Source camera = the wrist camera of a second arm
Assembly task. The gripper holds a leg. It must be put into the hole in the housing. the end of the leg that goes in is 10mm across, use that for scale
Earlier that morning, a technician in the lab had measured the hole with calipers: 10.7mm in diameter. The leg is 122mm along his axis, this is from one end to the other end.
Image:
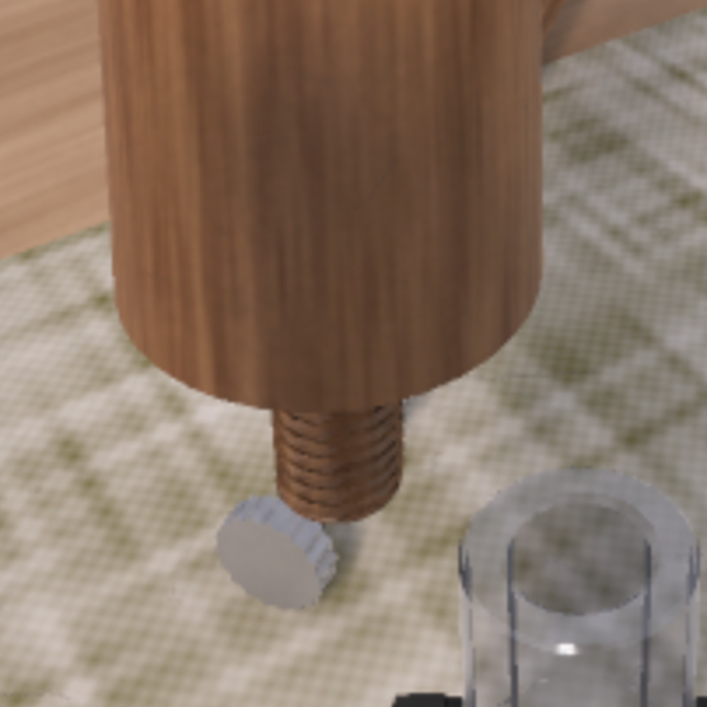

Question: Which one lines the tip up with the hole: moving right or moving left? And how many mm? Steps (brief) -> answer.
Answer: Tip at (340, 477), hole at (579, 550)
Gap along the axis ≈ 0.5 mm
Pushed straight in, it lands at (341, 482)
Its miss has a component of 234.9 px left
Scale that way ≈ 13.29 px/mm
Offset = 234.9 / 13.29 = 17.7 mm
Final answer: right, 17.7 mm
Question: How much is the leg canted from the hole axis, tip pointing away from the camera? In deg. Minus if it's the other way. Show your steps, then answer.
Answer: If it were straight, the leg would be seen about 48° from end-on
It's seen about 43° from end-on
Its rear end leans 48 - 43 = 5° closer to the camera, so its tip points farther from the camera
Final answer: +5
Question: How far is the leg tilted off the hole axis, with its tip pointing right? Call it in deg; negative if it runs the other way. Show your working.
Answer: Tip at (340, 477)
30 mm back along its center line: (329, 158)
If it were straight, that would be at (310, 143)
The difference has a component of 20.9 px right
At about 14.83 px/mm, that's 20.9 / 14.83 = 1.4 mm
Its rear end leans asin(1.4 / 30) = 3° that way, so its tip points left
Final answer: -3
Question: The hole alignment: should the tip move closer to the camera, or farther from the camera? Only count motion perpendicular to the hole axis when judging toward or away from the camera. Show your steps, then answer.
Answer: Tip at (340, 477), hole at (579, 550)
Gap along the axis ≈ 0.5 mm
Pushed straight in, it lands at (341, 482)
Its miss has a component of 86.2 px farther from the camera
Scale that way ≈ 9.72 px/mm
Offset = 86.2 / 9.72 = 8.9 mm
Final answer: closer
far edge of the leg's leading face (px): (342, 432)
